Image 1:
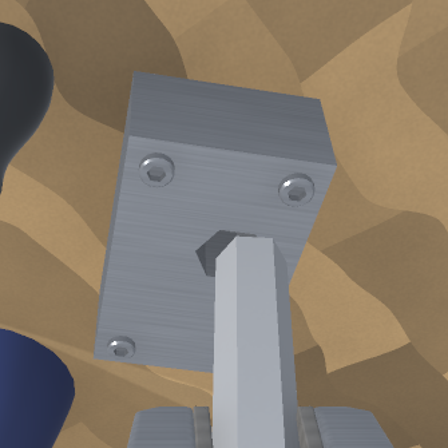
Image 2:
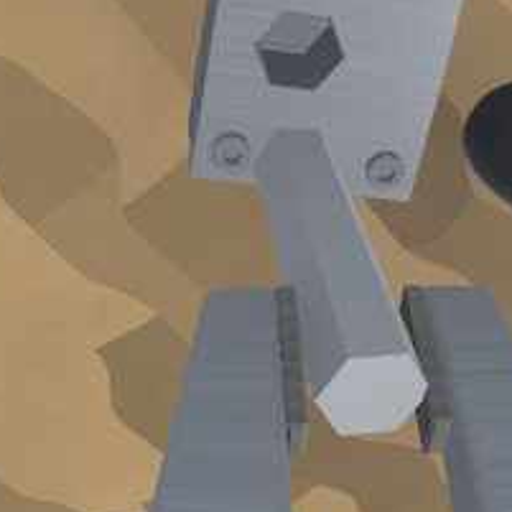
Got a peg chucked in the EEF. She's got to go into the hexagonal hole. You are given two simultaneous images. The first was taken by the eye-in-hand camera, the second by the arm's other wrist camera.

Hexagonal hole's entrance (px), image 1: [230, 255]
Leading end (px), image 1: [251, 260]
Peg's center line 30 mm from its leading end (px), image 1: [255, 406]
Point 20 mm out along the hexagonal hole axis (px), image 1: [236, 334]
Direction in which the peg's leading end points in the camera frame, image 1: [0.08, -0.72, 0.69]
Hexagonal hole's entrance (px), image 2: [299, 51]
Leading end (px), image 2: [295, 162]
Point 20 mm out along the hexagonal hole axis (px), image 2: [317, 109]
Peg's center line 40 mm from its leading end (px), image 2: [357, 346]
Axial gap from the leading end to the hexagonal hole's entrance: 14 mm
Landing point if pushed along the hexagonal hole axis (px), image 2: [285, 119]
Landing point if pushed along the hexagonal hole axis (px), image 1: [245, 209]

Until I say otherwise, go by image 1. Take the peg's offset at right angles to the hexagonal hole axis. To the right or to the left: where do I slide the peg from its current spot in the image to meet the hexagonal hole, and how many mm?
To the left, 4 mm

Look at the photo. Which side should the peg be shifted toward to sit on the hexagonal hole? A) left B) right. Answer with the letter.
A

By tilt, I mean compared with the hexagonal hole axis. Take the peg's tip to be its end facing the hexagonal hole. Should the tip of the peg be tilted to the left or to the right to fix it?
The tip should be tilted to the left.

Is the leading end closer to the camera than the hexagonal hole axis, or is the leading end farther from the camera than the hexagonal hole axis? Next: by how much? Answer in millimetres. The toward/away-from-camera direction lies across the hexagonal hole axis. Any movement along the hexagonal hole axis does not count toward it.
Closer, 11 mm

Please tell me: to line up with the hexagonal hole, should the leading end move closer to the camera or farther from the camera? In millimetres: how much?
Farther, 11 mm

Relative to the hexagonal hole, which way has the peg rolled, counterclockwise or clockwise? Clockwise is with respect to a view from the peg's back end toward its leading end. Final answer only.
Counterclockwise

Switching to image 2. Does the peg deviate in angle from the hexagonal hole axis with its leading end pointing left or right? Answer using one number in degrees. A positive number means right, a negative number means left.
-3

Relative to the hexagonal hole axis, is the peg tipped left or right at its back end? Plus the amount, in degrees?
Right, 3°

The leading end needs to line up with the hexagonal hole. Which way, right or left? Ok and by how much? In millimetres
Right, 5 mm
